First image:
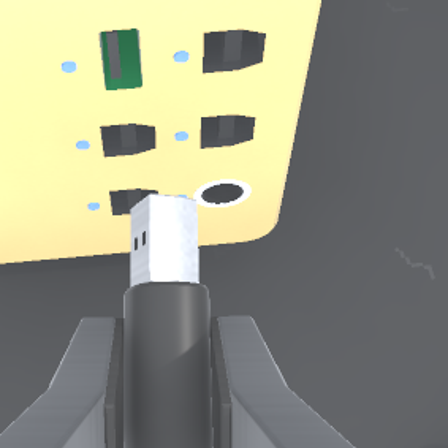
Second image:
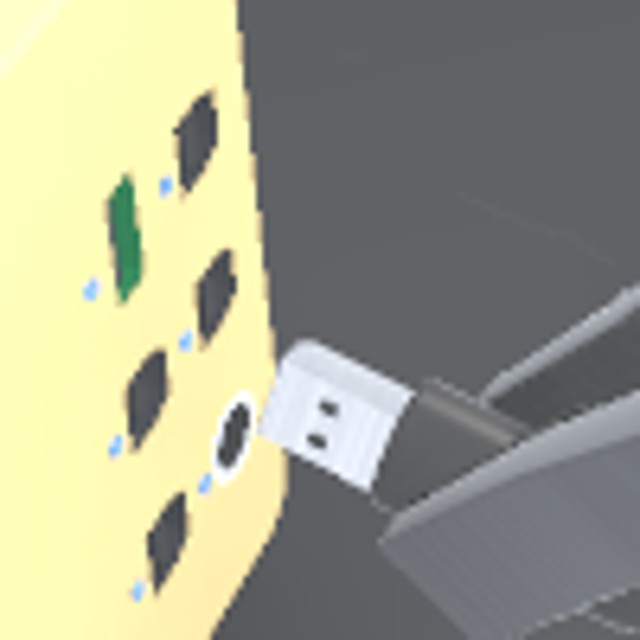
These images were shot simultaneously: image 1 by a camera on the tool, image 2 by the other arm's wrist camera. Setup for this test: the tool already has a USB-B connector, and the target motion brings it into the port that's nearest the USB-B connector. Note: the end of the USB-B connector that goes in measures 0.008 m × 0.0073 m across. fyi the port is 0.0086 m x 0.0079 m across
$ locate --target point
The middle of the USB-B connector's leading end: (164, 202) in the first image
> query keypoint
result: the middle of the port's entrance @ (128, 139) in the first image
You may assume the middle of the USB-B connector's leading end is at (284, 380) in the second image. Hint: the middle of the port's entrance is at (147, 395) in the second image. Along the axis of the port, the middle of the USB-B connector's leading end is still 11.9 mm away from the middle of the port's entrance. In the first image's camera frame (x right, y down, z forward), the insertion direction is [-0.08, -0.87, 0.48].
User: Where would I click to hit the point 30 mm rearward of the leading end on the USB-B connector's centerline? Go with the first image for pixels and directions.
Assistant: (168, 427)
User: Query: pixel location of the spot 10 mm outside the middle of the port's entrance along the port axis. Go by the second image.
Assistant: (247, 422)
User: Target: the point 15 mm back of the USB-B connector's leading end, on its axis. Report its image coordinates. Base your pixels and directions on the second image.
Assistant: (429, 455)
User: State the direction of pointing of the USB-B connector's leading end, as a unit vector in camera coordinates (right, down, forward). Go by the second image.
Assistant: [-0.88, -0.43, 0.18]
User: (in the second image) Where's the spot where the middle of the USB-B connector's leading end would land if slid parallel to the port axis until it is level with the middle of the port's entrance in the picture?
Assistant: (166, 350)
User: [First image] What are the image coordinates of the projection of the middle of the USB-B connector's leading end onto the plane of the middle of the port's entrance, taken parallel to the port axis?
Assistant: (157, 130)
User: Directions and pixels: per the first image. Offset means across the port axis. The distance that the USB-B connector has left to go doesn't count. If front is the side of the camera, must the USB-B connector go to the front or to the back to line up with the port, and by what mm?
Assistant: To the back, 2 mm.
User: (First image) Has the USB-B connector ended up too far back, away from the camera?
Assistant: No
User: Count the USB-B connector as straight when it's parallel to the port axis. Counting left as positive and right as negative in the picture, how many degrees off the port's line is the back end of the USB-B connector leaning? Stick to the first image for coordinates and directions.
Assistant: 5°
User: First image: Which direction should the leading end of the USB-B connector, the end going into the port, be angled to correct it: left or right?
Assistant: left
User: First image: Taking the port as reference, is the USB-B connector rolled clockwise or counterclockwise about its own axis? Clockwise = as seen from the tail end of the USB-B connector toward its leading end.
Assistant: clockwise
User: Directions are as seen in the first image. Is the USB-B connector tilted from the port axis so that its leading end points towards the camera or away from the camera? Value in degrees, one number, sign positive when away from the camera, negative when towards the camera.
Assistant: -13
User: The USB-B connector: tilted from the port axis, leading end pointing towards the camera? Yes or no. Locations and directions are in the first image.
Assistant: yes
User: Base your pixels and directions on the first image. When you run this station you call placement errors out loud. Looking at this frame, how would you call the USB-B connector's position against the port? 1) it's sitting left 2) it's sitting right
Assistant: 2
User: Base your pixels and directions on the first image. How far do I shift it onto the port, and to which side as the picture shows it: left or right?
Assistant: 4 mm to the left
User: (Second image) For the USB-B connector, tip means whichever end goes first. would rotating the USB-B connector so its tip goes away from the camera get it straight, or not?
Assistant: yes
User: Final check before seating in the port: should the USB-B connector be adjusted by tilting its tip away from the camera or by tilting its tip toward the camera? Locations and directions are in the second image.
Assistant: It should be adjusted by tilting its tip 7° away from the camera.
